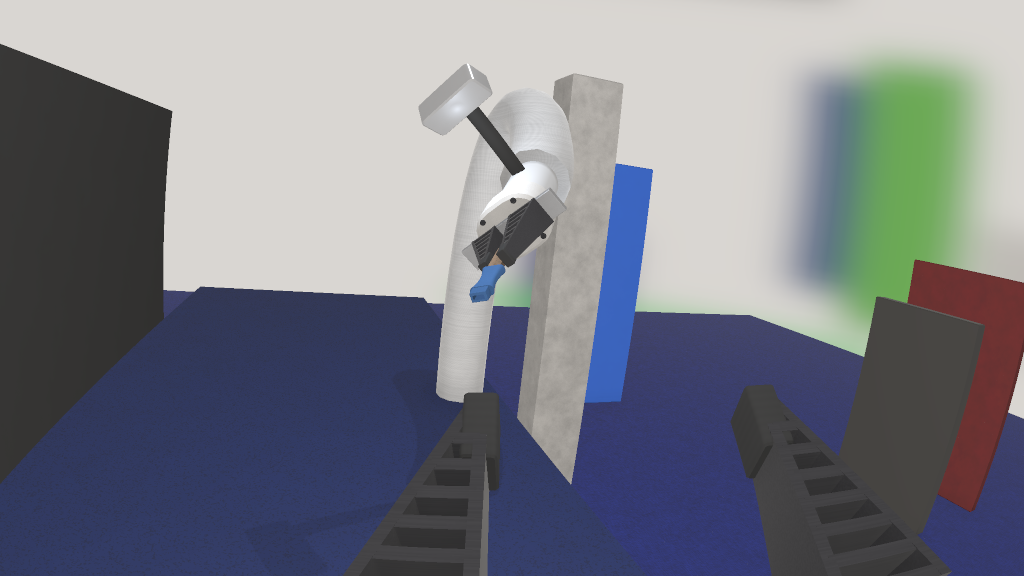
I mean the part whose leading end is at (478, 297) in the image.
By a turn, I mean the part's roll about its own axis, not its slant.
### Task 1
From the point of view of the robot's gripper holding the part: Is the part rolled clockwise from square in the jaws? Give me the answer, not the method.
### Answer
No
